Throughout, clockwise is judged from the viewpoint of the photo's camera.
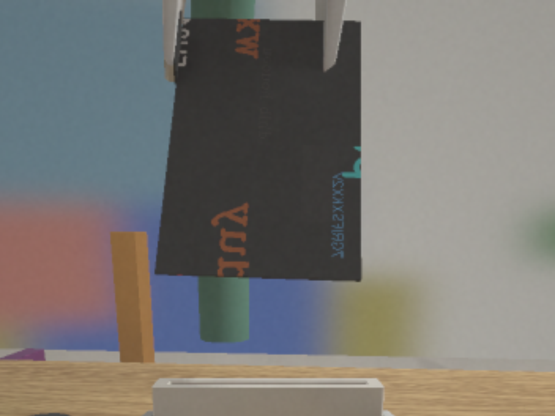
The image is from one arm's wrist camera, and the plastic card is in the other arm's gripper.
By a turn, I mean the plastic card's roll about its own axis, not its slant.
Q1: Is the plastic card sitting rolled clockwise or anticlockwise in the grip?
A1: anticlockwise
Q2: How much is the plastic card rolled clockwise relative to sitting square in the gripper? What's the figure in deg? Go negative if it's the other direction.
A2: -9
